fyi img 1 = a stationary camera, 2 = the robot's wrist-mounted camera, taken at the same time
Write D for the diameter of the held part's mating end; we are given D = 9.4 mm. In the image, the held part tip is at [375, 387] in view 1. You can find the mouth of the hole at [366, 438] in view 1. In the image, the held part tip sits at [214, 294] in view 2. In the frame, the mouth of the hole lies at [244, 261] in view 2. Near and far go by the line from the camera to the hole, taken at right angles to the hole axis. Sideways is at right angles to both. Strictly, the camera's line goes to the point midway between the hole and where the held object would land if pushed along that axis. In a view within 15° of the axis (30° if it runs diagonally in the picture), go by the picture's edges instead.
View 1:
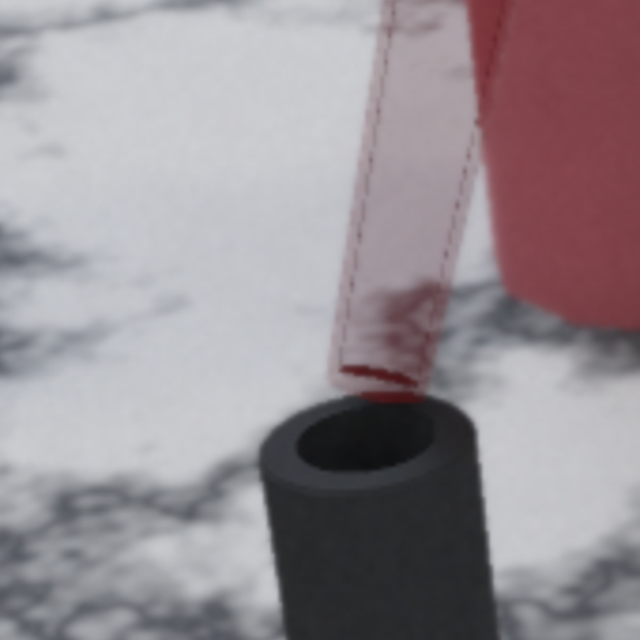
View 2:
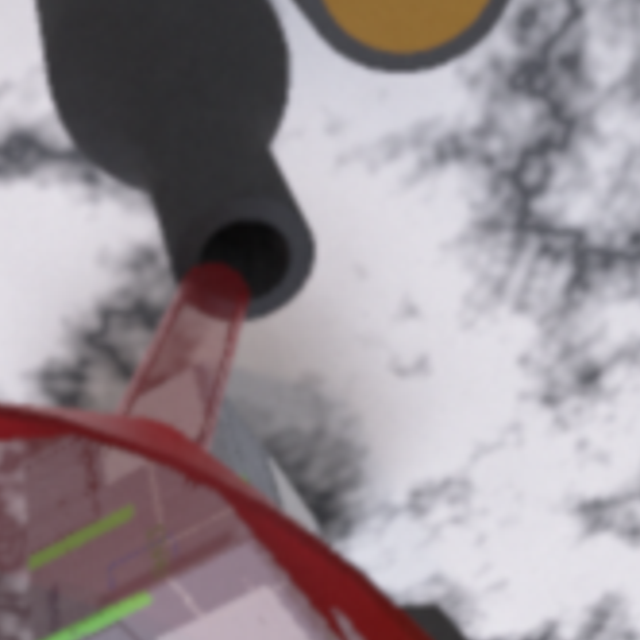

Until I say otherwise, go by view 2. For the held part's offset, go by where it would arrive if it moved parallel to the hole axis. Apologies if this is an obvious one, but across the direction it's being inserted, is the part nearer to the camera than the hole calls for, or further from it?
further
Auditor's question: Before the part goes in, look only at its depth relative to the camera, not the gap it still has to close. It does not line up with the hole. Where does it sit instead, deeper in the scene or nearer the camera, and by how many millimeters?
Deeper in the scene, 1.6 mm
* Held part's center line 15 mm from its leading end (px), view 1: [413, 188]
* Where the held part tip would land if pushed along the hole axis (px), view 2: [211, 286]
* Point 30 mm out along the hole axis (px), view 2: [307, 431]
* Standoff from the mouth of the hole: 1.8 mm
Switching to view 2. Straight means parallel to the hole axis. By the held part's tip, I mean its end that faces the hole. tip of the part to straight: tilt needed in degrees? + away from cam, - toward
-9°
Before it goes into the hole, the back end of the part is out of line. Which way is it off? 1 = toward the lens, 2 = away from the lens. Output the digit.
1
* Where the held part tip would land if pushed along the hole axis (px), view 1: [378, 409]
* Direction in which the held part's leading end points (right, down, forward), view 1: [-0.17, 0.92, 0.37]
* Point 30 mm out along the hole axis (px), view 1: [313, 44]
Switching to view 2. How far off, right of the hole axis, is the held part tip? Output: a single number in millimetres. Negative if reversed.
-4.3
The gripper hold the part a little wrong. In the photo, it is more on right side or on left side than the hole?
Left side
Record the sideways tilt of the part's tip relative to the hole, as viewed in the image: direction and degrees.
Right, 18°
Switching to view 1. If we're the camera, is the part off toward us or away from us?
away from us
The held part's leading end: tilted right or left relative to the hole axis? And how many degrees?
18° left
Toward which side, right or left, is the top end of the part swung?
right
